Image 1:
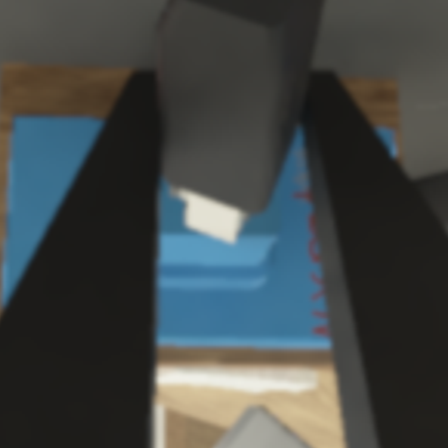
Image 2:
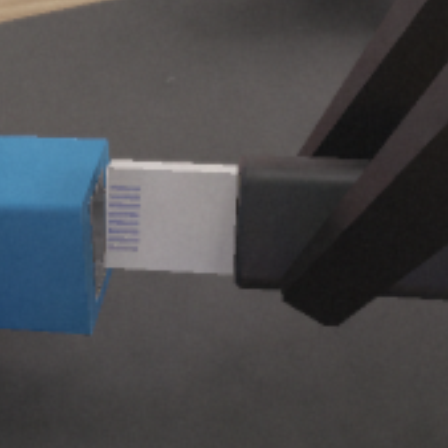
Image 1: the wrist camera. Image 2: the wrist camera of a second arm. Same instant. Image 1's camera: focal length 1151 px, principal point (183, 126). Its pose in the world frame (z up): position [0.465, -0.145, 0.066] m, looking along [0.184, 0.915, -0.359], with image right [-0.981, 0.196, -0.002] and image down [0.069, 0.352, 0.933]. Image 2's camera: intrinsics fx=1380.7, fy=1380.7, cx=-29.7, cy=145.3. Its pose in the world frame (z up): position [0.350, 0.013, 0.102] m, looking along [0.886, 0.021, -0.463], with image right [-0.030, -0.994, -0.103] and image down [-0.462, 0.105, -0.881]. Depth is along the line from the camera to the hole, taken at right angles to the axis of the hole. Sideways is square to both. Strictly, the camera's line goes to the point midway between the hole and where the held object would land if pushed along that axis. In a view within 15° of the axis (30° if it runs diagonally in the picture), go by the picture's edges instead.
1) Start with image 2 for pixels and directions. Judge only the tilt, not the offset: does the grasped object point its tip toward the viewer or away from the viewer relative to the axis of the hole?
Toward

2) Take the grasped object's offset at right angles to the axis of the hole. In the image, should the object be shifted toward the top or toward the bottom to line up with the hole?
Toward the bottom

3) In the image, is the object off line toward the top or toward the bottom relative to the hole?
Toward the top

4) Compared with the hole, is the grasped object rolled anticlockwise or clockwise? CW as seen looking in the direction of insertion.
Clockwise

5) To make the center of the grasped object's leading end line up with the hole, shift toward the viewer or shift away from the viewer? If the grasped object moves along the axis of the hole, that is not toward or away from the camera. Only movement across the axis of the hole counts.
Away

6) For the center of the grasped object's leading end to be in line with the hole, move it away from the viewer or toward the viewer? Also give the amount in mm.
3.0 mm away
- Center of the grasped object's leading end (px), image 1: (226, 197)
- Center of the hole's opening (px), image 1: (217, 172)
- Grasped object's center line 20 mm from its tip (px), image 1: (231, 136)
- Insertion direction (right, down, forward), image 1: [-0.10, 0.36, 0.93]
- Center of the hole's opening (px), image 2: (99, 235)
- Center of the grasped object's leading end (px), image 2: (106, 212)
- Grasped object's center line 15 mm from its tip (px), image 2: (236, 219)
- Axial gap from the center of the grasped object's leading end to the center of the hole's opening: 1.3 mm
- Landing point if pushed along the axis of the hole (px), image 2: (95, 212)
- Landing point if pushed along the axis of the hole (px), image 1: (225, 199)
